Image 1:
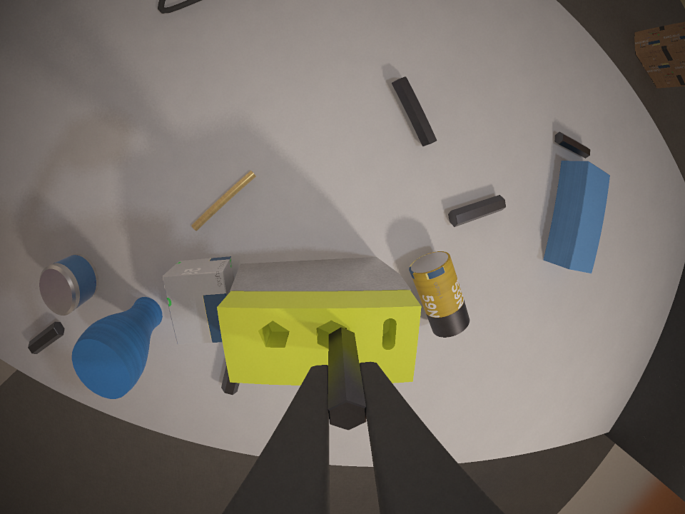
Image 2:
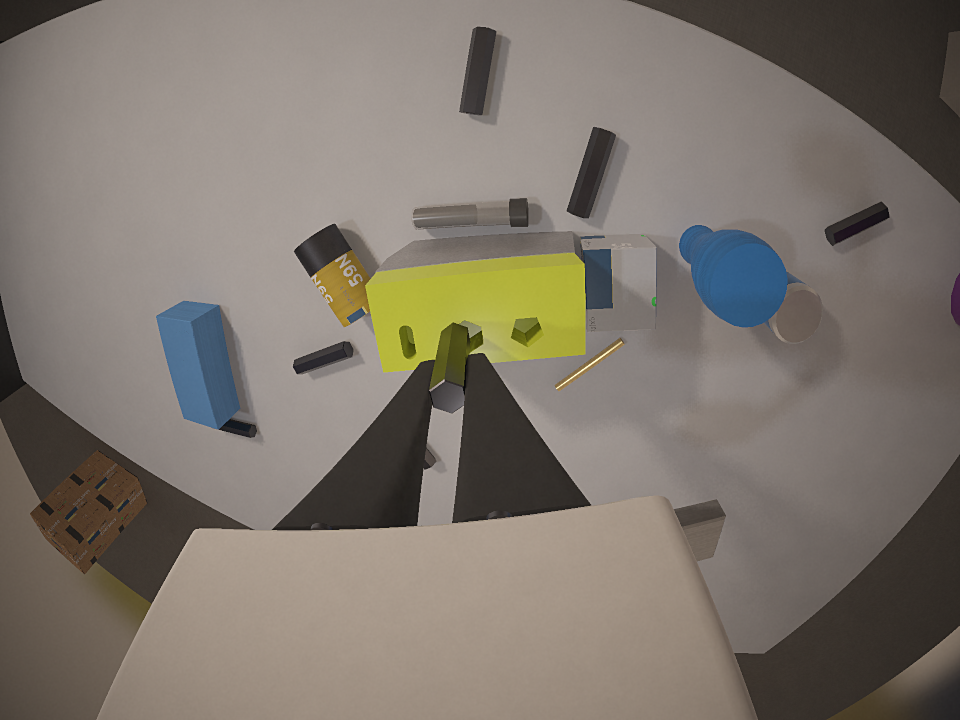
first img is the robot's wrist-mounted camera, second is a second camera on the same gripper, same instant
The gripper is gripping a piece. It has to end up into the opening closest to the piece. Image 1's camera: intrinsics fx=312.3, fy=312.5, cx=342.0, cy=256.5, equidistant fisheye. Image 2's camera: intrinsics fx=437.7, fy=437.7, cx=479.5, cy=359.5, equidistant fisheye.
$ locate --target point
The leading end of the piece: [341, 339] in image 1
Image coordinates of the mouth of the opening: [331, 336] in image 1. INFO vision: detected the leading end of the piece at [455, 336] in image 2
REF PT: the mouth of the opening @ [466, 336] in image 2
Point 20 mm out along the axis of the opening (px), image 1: [331, 358]
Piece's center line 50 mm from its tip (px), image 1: [347, 410]
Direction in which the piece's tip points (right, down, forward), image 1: [-0.04, -0.23, 0.97]
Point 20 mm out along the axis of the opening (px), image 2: [465, 356]
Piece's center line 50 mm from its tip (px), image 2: [448, 393]
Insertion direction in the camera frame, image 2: [0.00, -0.44, 0.90]
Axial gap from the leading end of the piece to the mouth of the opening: 1.1 mm
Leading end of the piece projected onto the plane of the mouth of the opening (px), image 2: [455, 335]
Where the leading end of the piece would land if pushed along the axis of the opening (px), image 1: [341, 338]

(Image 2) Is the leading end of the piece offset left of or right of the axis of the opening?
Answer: Left

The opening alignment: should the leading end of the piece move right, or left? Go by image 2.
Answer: Right

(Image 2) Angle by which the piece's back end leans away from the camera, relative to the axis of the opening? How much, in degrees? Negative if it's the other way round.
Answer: 0

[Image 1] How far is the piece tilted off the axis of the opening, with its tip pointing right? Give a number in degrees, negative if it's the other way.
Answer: 0
